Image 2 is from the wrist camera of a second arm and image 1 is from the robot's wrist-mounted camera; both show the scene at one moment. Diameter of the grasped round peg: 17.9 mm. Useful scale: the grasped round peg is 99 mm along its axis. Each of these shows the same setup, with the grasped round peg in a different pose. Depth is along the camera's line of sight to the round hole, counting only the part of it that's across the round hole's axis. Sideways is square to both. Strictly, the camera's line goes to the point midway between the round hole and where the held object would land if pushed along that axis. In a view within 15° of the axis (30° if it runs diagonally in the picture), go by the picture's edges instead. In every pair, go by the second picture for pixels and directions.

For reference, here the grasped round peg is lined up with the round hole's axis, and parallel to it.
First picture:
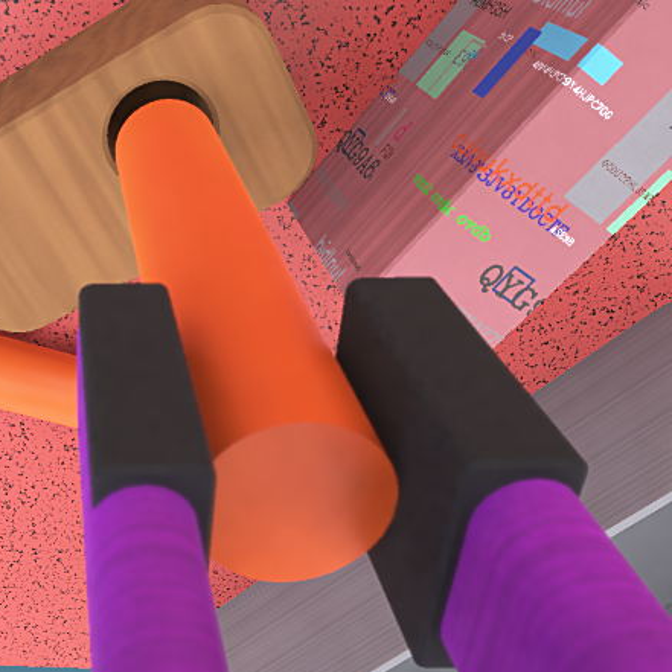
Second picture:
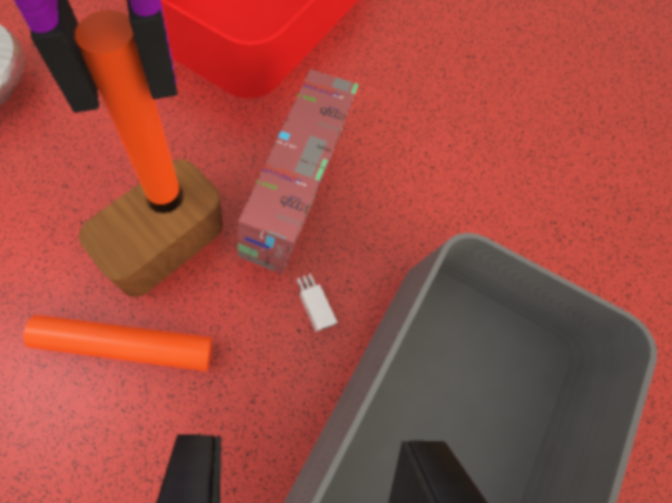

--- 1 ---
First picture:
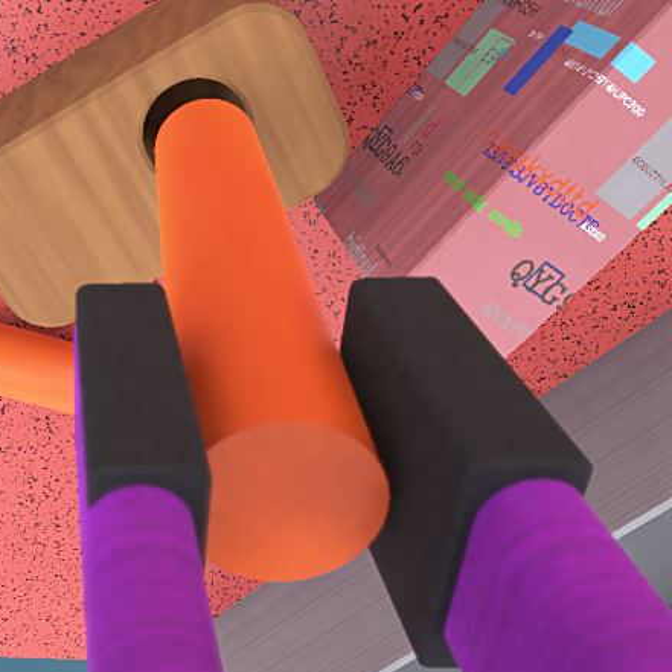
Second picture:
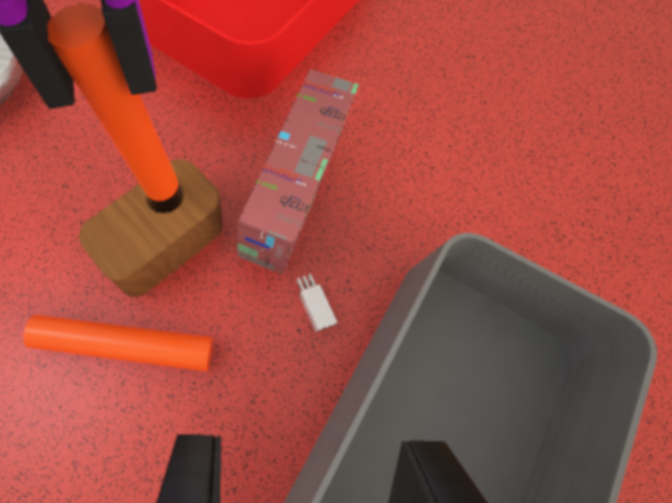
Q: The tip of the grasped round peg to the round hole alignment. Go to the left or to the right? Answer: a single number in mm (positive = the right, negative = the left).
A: 0
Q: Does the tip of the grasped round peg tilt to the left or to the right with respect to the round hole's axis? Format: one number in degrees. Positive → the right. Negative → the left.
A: +5
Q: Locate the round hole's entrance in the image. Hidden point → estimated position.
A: (164, 196)

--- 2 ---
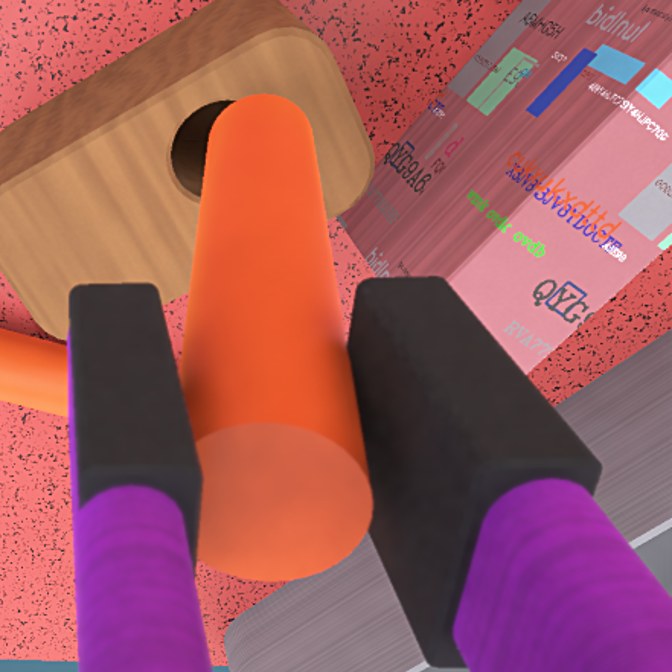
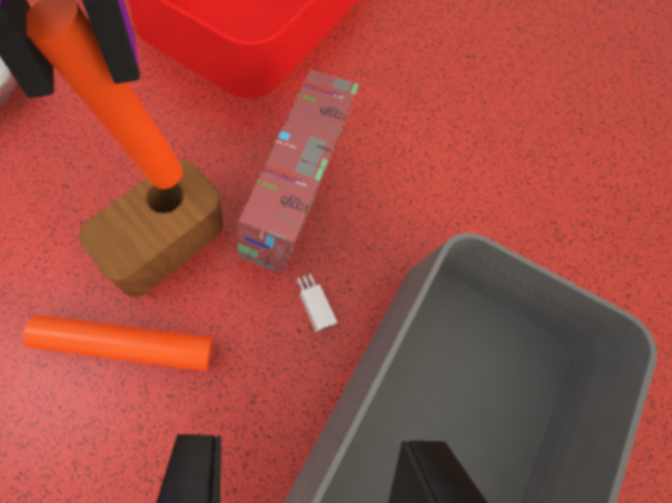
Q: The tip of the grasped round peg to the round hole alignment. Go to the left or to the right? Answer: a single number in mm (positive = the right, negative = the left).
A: -5
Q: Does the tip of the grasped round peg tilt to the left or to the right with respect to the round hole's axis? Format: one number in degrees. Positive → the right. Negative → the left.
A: +11
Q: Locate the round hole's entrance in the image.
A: (164, 196)

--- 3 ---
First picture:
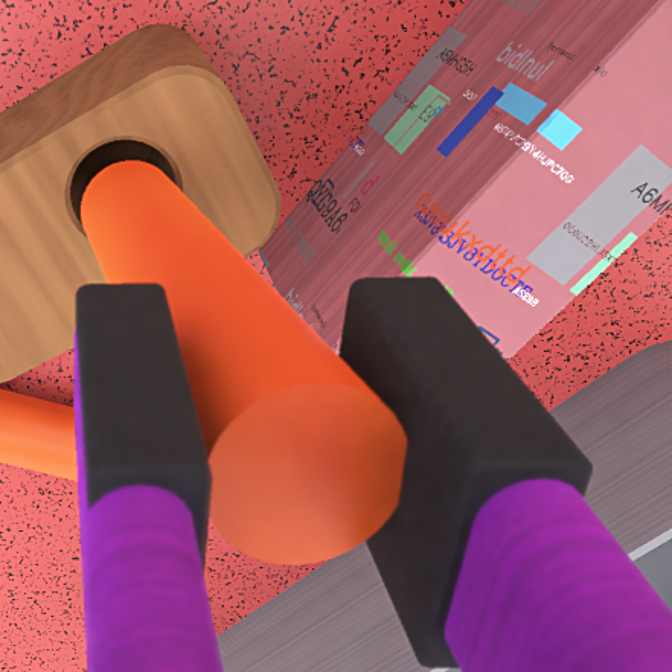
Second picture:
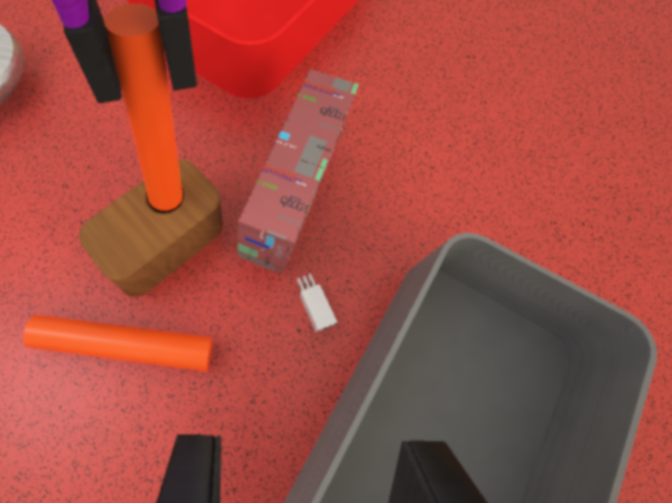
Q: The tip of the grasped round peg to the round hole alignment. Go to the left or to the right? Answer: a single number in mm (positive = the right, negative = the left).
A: -1
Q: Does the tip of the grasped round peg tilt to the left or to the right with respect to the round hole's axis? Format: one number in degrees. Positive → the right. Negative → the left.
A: -5
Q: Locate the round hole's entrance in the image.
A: (164, 196)

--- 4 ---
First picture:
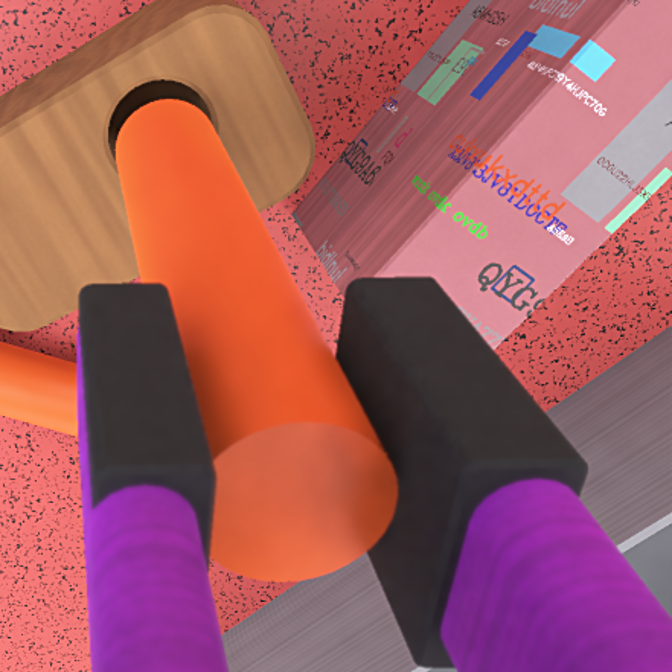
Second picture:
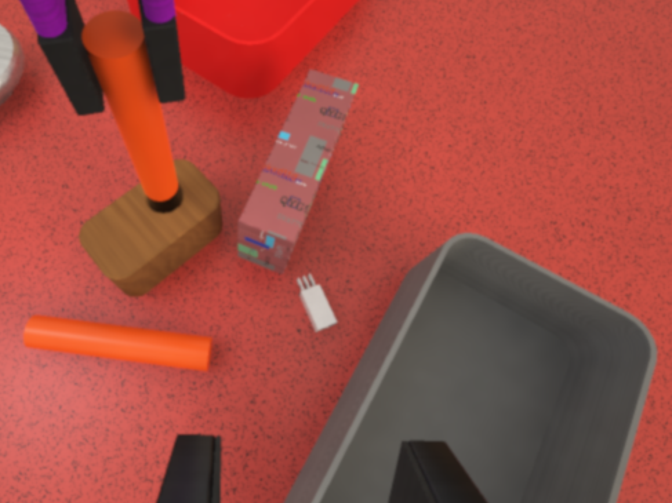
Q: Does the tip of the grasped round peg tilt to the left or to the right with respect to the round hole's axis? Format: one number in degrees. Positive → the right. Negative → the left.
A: -1
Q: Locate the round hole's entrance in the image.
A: (164, 196)
